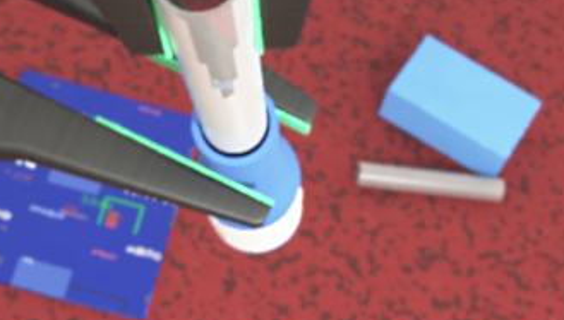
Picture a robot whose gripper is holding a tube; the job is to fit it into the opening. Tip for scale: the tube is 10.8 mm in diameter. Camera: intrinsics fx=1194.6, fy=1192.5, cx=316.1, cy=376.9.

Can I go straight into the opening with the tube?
Yes. It's lined up and straight, so push it straight in.
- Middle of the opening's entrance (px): (234, 123)
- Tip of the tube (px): (234, 120)
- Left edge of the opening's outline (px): (199, 122)
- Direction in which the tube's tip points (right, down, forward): [-0.01, 0.02, 1.00]
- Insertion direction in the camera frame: [-0.01, 0.02, 1.00]
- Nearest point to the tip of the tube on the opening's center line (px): (234, 122)
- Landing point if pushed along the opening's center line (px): (234, 120)
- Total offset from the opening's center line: 0 mm
